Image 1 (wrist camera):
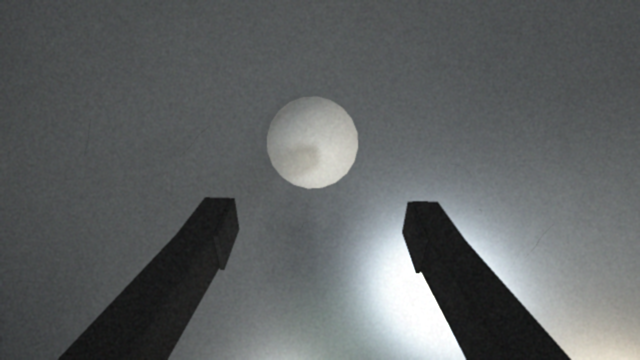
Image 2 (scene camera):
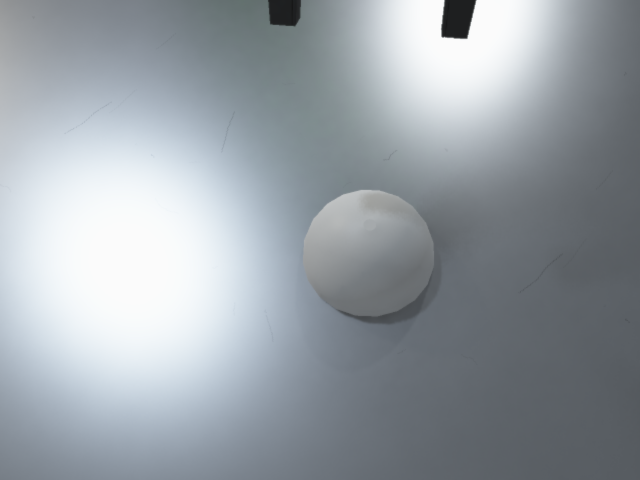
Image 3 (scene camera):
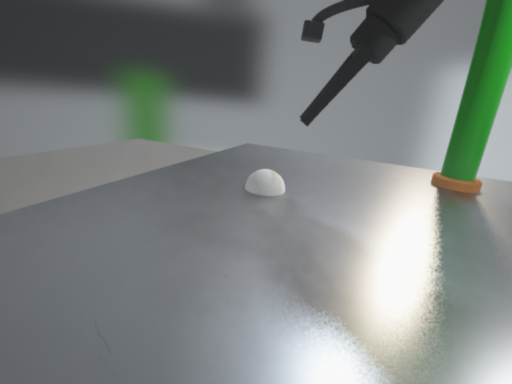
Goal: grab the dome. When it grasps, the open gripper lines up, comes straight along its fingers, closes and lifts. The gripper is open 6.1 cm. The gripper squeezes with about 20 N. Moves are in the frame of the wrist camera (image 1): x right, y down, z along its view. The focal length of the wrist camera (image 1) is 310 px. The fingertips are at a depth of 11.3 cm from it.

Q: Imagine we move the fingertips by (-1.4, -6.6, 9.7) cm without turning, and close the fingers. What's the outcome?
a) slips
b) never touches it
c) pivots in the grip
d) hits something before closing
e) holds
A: a

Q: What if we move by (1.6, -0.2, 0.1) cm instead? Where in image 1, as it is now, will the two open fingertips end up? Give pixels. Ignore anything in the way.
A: (280, 207) and (445, 210)

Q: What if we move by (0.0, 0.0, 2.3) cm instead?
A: (251, 208) and (390, 210)

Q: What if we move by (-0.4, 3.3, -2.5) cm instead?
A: (199, 339) and (414, 344)

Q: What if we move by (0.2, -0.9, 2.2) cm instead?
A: (254, 187) and (394, 189)
